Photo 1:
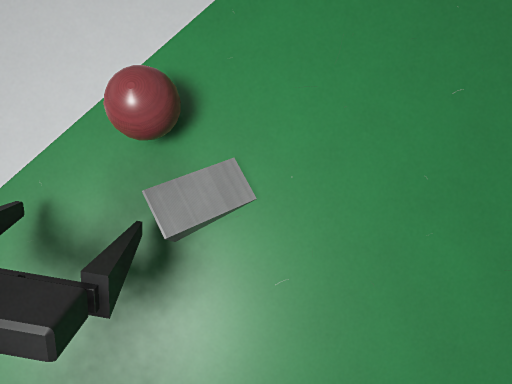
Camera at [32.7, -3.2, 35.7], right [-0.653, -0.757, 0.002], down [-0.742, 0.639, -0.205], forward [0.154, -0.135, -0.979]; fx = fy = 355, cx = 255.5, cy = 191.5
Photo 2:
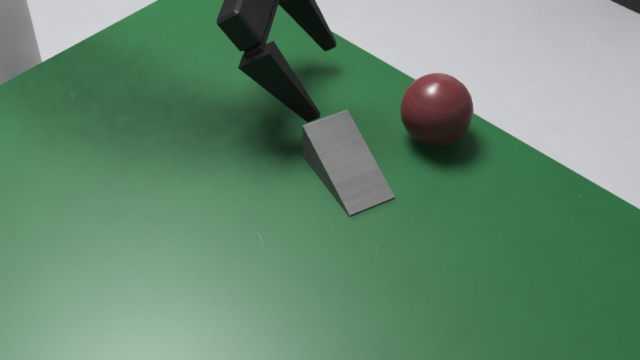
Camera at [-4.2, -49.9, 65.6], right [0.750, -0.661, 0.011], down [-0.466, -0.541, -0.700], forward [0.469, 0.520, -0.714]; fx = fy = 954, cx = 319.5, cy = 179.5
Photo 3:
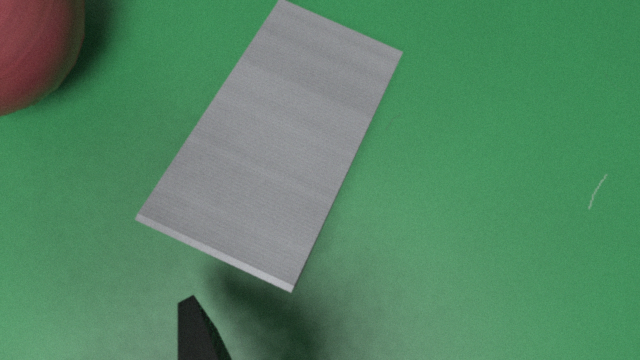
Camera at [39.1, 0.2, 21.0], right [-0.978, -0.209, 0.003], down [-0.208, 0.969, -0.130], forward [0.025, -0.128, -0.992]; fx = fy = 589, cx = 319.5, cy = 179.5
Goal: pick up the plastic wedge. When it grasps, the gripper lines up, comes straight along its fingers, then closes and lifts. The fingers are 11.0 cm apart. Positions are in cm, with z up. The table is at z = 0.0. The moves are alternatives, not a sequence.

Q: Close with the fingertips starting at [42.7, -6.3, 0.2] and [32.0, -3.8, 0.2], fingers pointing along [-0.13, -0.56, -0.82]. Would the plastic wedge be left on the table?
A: Yes

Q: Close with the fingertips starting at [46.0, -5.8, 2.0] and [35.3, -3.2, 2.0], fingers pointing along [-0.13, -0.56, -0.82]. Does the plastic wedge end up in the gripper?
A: Yes
